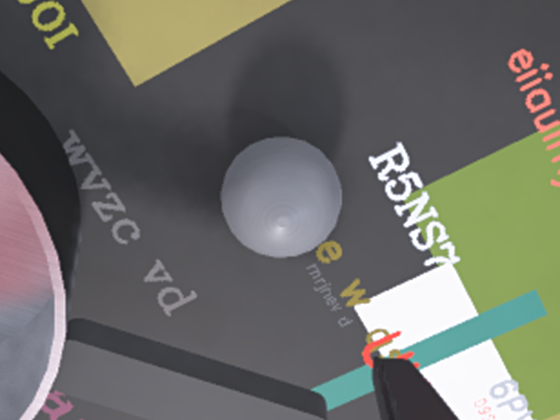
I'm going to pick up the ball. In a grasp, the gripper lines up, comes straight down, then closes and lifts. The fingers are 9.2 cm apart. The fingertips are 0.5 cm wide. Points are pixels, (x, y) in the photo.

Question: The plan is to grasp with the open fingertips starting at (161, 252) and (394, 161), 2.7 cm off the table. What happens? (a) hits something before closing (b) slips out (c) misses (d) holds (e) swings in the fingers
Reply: d
